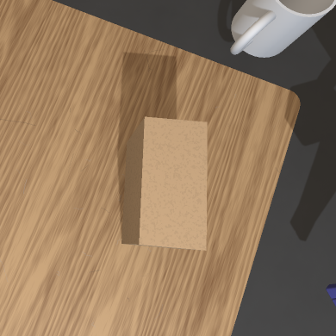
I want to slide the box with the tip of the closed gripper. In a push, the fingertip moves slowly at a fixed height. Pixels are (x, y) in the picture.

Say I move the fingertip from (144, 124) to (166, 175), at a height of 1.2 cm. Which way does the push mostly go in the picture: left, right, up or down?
down

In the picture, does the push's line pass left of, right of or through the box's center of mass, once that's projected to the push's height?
Right of it

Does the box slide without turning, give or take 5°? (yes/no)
no
